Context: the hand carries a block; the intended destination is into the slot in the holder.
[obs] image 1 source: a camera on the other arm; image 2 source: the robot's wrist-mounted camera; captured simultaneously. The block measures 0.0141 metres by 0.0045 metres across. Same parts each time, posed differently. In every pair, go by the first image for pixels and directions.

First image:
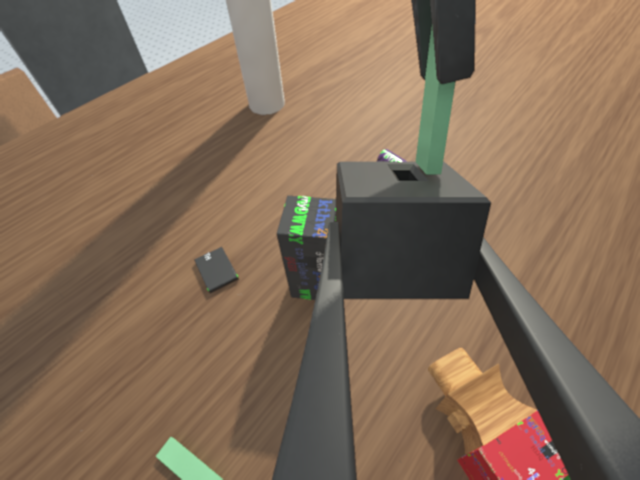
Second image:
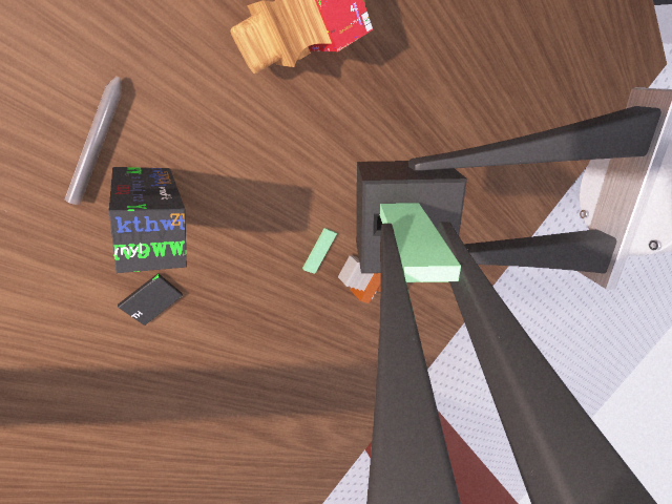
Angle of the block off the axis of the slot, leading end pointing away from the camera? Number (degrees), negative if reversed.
0

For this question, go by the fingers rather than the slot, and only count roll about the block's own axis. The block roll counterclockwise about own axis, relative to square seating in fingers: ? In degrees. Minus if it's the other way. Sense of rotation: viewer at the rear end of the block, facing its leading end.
0

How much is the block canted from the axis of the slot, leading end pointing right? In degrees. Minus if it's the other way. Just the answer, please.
0

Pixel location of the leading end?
x=427, y=168

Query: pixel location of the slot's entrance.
x=406, y=171

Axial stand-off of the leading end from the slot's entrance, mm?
1.0 mm

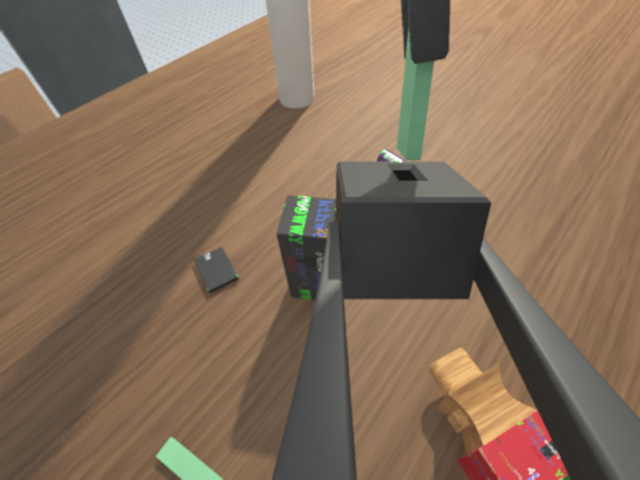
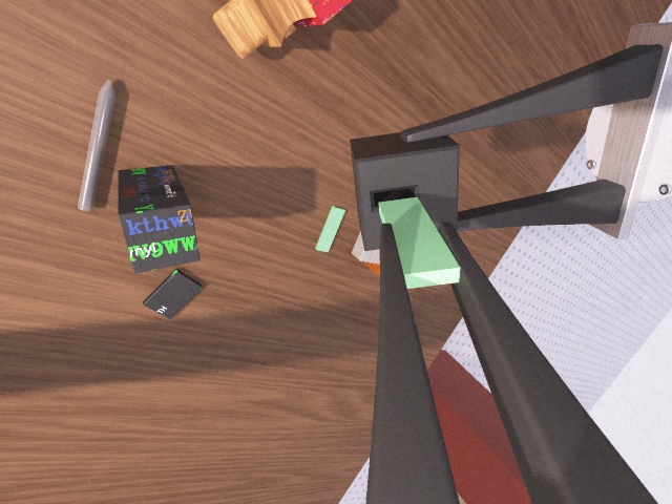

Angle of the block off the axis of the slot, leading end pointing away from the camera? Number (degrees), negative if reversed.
0

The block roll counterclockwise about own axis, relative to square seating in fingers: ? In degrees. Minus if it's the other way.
7

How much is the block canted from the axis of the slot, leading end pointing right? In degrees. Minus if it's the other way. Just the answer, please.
0

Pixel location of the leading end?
x=407, y=154

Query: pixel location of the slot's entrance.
x=406, y=171

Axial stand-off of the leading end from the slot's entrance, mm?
5.5 mm

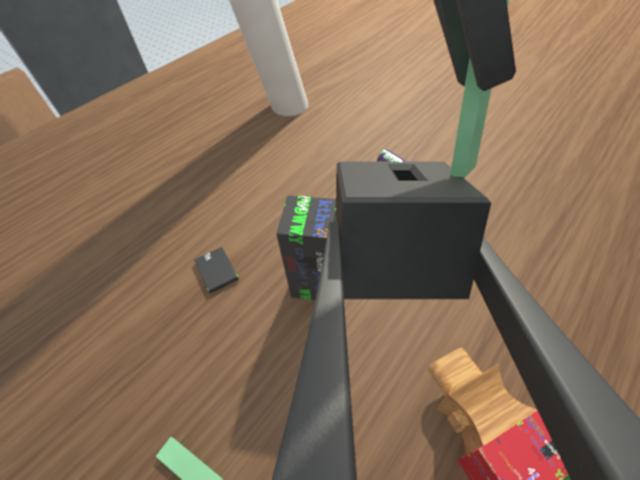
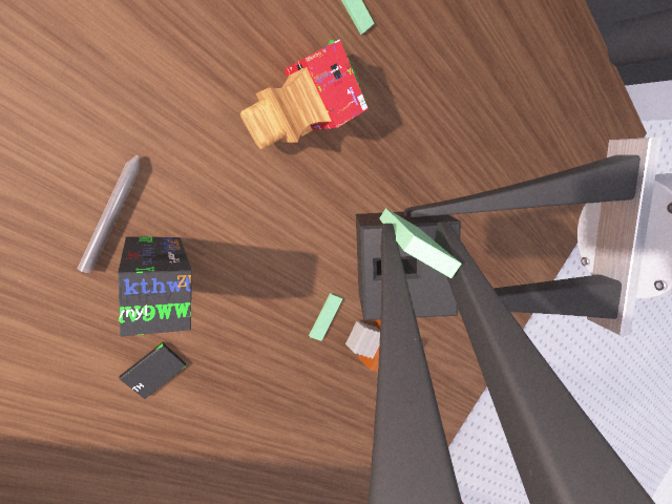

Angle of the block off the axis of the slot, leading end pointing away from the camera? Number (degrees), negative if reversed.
0

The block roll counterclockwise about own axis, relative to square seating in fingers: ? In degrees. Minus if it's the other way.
-31

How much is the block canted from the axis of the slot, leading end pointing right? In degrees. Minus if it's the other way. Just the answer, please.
0

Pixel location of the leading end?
x=463, y=171

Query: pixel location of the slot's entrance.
x=406, y=171

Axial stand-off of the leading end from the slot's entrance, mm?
0.2 mm

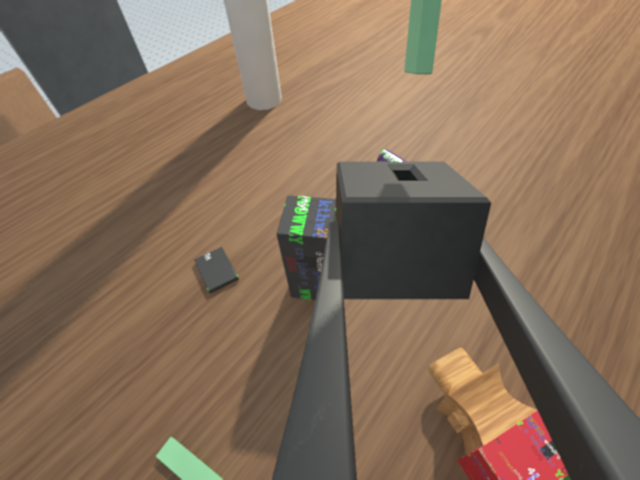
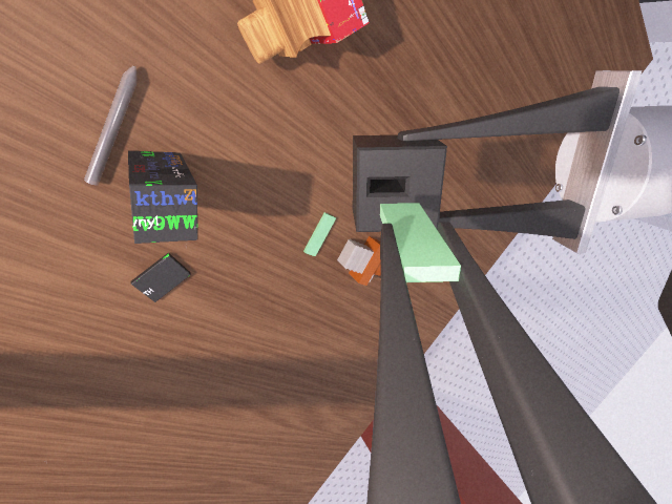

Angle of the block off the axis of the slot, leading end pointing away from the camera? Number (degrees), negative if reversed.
0

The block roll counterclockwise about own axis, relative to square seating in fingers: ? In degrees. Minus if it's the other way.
0

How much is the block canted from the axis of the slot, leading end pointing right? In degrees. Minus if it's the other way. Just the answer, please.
0

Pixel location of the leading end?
x=417, y=73

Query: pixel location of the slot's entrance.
x=406, y=171

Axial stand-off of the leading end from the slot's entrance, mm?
28.1 mm
